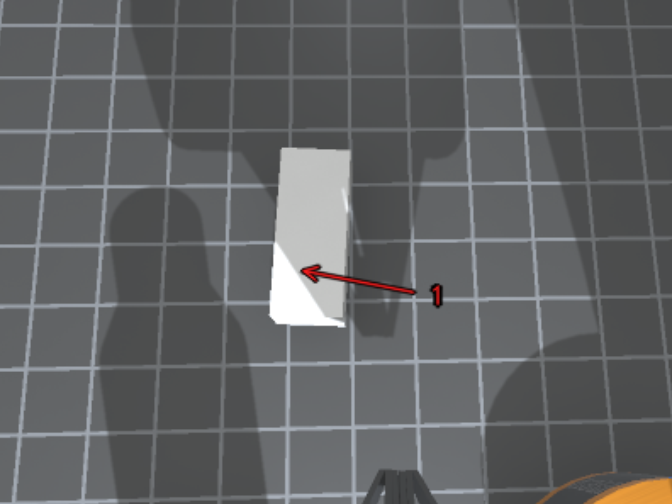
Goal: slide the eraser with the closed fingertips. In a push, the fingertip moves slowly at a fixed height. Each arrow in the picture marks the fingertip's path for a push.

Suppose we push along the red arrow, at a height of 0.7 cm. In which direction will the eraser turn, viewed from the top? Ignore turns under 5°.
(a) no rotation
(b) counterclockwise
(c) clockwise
c
